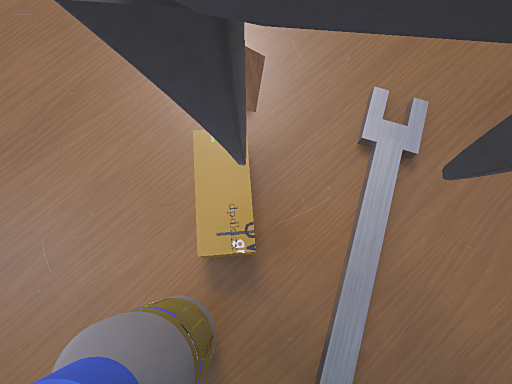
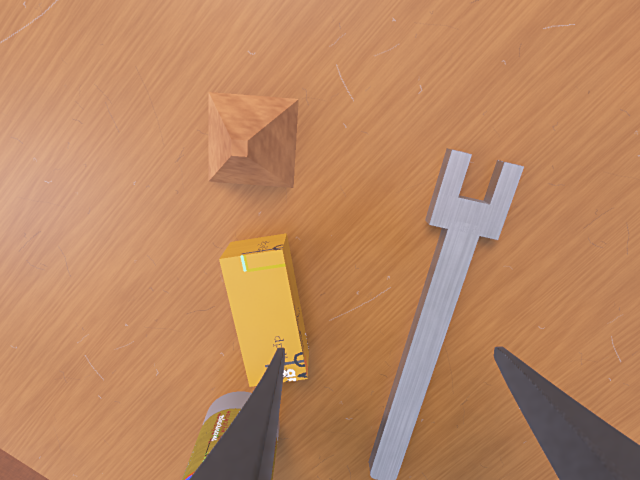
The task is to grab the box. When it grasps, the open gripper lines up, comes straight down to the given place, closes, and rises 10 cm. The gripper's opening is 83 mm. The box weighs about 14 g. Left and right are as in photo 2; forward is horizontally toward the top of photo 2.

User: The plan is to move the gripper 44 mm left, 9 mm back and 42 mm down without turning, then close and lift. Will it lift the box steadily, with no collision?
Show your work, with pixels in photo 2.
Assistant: Open fingertips: [203, 324] and [370, 323]
Their height above the table: 20 mm
Way in: clear.
The fingers overlap it by 7 mm from their tips.
Width at the pads: 30 mm
Once gripped, the pads press on it about 10° from head-on.
Weight: about 14 g
Center of mass: [268, 309], 5 mm horizontally from the middle of where it's gripped
The pads can hold that.
Answer: Yes.

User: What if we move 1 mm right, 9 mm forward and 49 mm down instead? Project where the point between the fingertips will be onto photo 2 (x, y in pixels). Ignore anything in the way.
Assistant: [379, 284]

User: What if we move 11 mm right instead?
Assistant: [416, 352]
